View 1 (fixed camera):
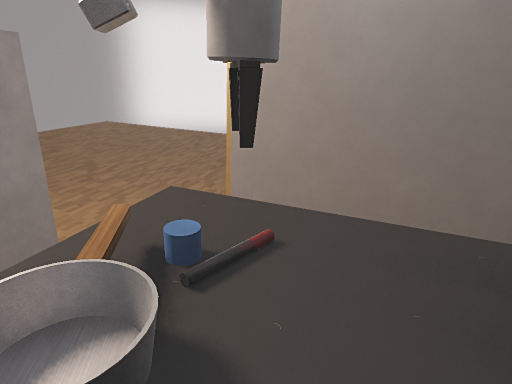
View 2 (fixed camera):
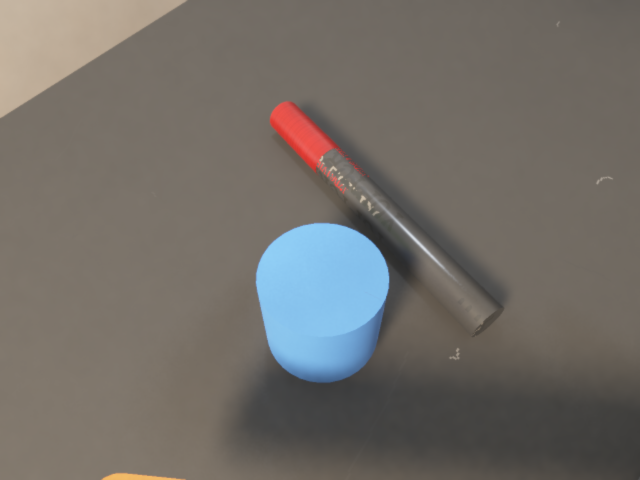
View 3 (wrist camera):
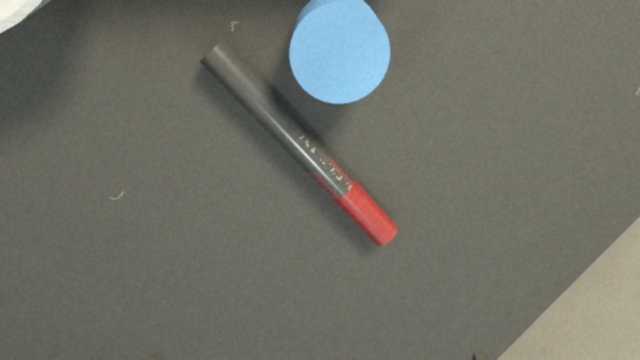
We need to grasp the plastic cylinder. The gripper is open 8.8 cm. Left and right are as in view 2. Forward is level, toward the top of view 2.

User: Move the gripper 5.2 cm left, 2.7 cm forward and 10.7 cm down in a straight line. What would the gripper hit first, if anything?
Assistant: Nothing
